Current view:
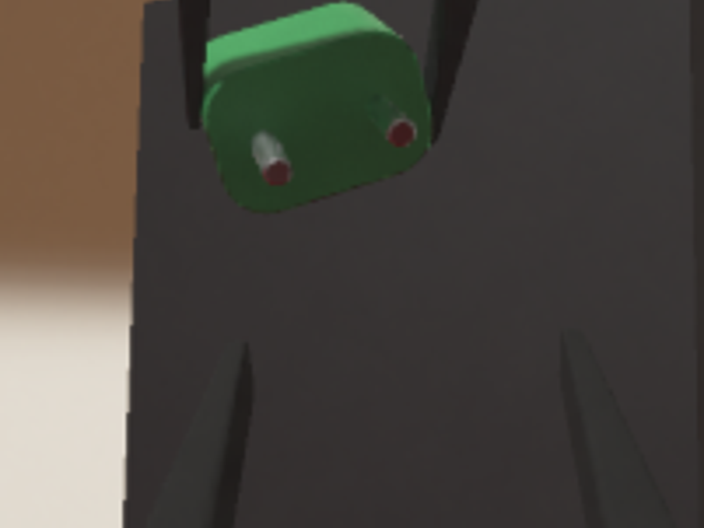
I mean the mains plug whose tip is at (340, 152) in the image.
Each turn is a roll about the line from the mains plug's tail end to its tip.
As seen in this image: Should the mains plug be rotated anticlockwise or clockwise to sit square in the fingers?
Clockwise
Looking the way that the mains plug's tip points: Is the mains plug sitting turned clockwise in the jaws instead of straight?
Yes
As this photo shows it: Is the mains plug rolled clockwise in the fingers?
No
